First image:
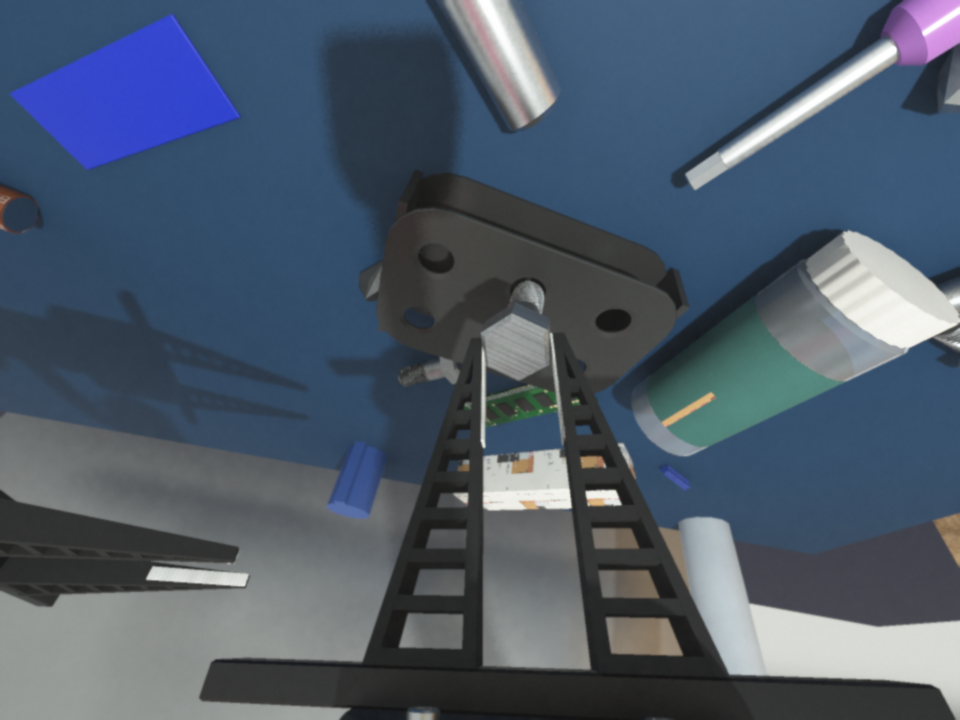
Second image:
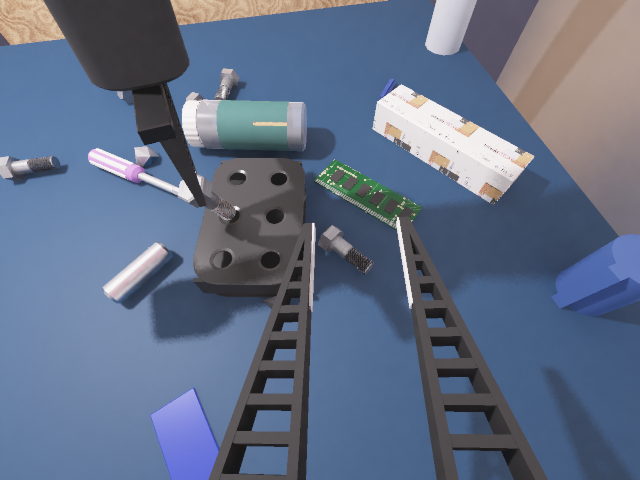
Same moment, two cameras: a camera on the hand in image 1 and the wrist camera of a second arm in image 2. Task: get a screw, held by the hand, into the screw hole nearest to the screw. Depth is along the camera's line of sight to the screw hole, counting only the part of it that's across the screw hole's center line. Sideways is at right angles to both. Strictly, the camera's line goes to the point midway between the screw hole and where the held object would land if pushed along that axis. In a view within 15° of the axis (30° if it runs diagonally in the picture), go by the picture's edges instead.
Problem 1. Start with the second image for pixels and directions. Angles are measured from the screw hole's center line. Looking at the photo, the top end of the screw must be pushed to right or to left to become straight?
right
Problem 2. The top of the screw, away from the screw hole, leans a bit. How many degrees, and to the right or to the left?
21° to the left
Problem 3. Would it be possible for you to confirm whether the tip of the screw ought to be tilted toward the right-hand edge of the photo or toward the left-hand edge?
It ought to be tilted toward the left-hand edge.
